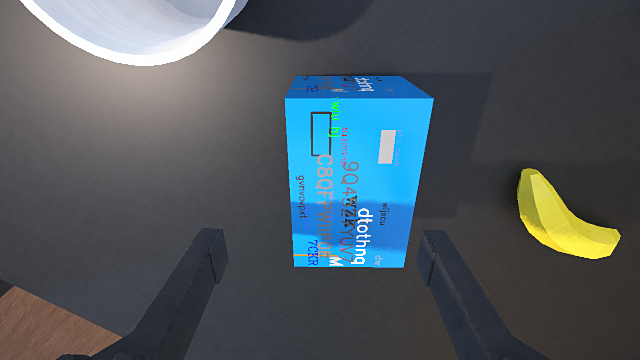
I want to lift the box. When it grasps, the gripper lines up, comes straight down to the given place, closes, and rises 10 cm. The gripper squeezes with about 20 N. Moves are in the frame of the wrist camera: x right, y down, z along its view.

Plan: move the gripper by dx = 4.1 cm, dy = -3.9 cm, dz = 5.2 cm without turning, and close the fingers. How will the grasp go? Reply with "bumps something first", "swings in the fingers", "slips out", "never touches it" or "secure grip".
bumps something first

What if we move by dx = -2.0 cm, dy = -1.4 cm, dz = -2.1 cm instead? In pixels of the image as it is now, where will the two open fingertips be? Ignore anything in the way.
[153, 220] and [383, 222]

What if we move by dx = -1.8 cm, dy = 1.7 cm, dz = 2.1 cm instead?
[204, 269] and [369, 271]

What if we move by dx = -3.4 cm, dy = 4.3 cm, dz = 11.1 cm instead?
[227, 266] and [330, 267]
